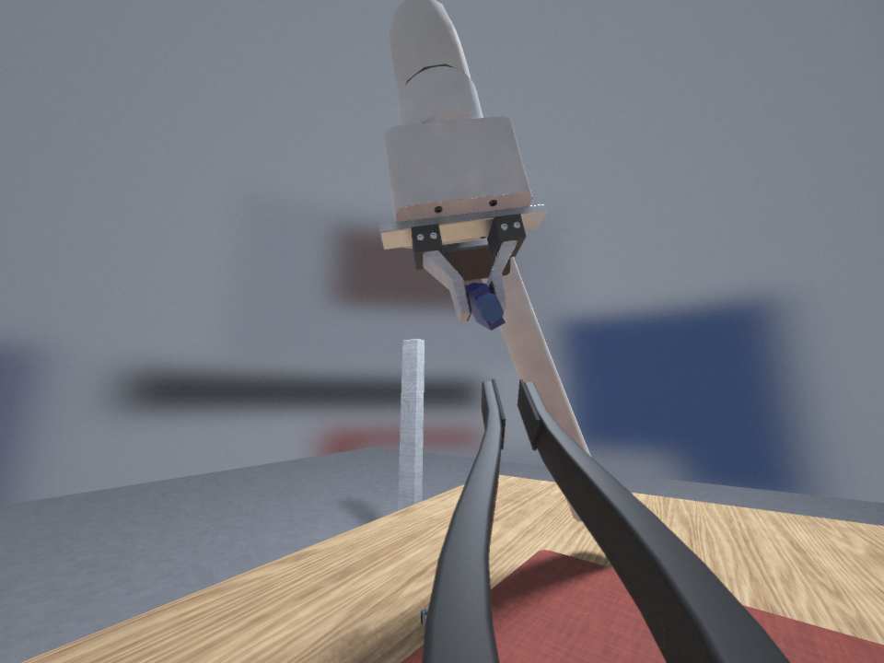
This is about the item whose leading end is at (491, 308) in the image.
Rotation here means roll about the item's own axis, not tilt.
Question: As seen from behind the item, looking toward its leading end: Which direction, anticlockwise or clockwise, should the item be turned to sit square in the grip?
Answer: Anticlockwise

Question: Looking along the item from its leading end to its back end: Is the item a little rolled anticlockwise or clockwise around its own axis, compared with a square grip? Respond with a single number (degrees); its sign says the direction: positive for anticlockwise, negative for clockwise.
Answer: 19.7

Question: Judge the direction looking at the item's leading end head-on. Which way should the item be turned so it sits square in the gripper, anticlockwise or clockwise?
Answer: Clockwise
